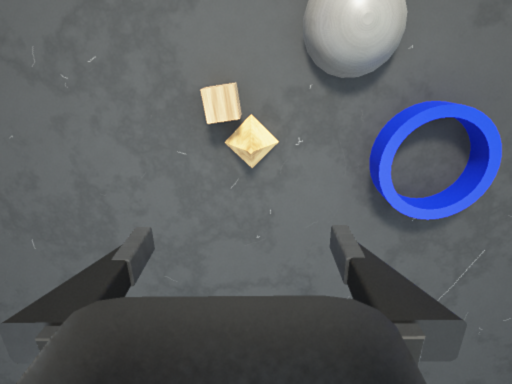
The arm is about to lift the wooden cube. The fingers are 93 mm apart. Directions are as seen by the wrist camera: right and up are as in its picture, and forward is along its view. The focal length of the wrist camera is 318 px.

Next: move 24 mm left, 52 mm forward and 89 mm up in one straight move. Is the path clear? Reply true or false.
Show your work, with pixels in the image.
Path of the gripper's tip: [241, 237] to [209, 98]
Height above the table: 119 mm to 38 mm
Nothing is in the way.
Answer: true

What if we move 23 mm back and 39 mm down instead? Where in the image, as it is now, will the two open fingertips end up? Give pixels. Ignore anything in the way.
[137, 332] and [341, 330]

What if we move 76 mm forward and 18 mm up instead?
[185, 201] and [306, 199]

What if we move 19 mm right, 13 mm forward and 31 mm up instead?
[195, 181] and [358, 179]

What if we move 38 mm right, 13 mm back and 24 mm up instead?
[223, 192] and [415, 190]
